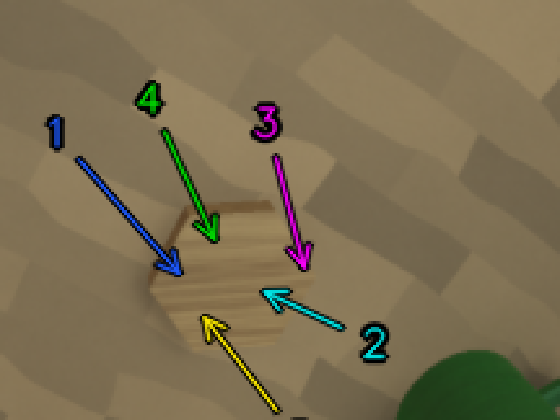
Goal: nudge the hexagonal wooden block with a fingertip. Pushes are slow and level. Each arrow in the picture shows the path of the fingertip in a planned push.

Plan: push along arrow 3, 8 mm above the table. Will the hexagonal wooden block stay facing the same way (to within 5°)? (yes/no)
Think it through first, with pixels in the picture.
The push goes from (275, 157) to (303, 267).
In the picture, it goes mostly down.
The center of mass is at (231, 276).
The push's line passes right of the center of mass.
Pushing down, right of the center of mass, turns it clockwise.
Answer: no
